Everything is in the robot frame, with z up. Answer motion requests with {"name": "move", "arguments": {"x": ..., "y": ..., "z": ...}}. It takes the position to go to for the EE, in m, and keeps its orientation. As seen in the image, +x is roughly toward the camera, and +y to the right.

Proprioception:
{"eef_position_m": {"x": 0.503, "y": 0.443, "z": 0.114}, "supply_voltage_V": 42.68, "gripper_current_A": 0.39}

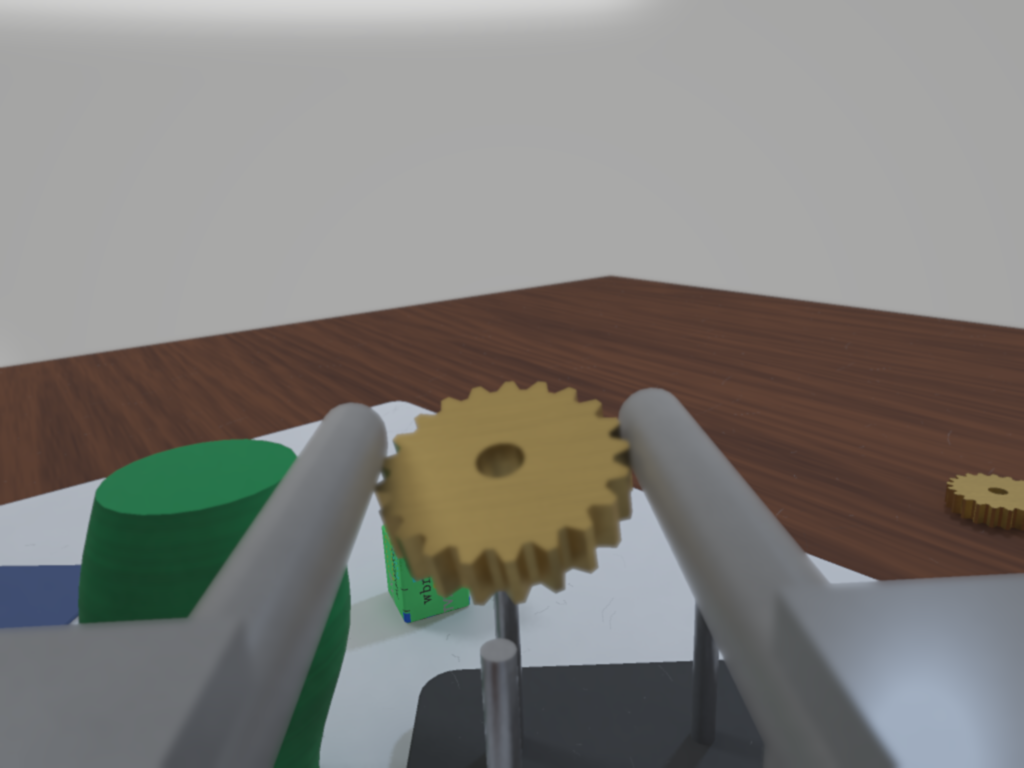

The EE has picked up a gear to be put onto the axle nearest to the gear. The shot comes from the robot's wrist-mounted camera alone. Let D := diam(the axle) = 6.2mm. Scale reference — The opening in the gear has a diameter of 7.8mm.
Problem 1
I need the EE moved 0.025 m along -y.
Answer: {"name": "move", "arguments": {"x": 0.503, "y": 0.418, "z": 0.114}}
